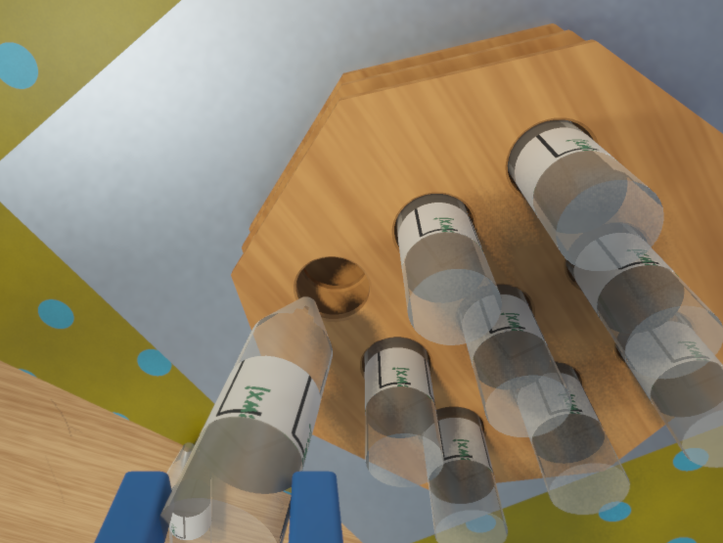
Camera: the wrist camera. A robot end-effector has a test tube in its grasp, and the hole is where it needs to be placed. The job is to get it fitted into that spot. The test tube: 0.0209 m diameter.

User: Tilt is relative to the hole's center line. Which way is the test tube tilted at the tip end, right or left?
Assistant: Right
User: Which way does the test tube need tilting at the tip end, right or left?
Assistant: Left
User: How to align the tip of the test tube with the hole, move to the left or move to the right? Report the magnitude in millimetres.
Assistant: Right, 6.8 mm
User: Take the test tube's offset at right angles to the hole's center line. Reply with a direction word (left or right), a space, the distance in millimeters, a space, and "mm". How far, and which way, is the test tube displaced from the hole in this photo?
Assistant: left 6.8 mm
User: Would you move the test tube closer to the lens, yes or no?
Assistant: No
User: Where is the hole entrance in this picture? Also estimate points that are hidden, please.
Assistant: [332, 290]
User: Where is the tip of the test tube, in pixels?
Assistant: [307, 304]
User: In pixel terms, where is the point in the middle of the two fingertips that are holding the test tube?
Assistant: [232, 490]
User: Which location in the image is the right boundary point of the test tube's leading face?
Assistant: [316, 306]
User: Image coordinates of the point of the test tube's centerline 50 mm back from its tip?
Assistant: [252, 449]
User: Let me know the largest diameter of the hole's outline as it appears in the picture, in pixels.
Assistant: 74 px
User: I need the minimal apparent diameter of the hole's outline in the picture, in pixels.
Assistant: 62 px
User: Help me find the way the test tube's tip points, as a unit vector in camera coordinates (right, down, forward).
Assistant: [0.19, -0.46, 0.87]
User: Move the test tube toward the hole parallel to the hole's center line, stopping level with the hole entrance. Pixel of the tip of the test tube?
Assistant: [311, 271]
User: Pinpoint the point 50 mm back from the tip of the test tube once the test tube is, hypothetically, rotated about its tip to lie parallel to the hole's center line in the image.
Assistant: [285, 452]
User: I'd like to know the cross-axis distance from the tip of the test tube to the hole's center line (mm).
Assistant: 8.9 mm
